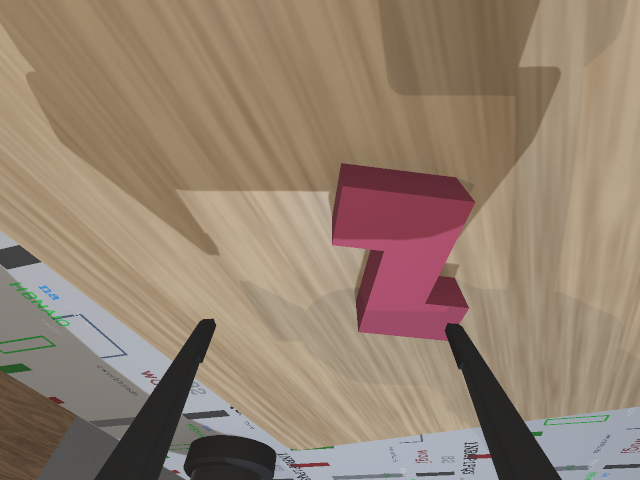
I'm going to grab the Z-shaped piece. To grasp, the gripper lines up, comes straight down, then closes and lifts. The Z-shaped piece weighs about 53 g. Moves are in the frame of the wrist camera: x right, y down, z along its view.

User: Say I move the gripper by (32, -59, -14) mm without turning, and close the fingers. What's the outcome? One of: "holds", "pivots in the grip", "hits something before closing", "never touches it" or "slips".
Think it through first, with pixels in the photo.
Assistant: Open fingertips: (286, 177) and (547, 178)
Their height above the table: 5 mm
Way in: clear.
The fingers overlap it by 15 mm from their tips.
They meet a corner or a slope.
That's too steep for friction to hold.
Answer: slips
